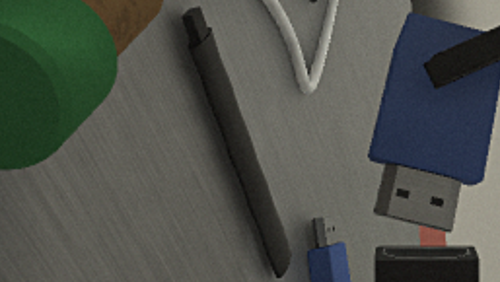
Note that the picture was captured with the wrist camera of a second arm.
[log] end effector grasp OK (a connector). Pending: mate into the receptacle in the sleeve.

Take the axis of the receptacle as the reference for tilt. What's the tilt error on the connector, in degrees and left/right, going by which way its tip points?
12.5° left
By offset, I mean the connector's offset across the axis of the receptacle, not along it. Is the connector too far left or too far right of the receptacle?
left
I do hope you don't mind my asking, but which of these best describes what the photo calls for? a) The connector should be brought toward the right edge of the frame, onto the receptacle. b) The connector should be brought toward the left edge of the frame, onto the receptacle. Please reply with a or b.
a
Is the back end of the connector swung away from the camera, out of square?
Yes
